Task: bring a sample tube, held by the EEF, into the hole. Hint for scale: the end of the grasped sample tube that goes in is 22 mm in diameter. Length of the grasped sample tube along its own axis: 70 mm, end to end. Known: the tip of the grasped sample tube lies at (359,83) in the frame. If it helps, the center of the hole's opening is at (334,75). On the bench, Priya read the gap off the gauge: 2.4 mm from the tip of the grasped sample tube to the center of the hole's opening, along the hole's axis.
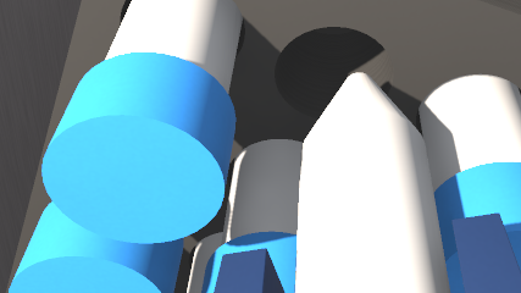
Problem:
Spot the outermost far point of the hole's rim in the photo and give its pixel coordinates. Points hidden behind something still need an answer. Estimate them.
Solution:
(335,120)
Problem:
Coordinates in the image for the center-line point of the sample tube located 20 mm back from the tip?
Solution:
(363,157)
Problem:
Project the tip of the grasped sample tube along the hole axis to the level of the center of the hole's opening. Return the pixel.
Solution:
(358,75)
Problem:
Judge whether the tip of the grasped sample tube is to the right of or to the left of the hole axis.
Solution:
right
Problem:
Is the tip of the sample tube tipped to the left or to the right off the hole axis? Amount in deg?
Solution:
0°
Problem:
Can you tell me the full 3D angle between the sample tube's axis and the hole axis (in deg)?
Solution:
0
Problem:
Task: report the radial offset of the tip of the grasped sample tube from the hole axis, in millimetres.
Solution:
5
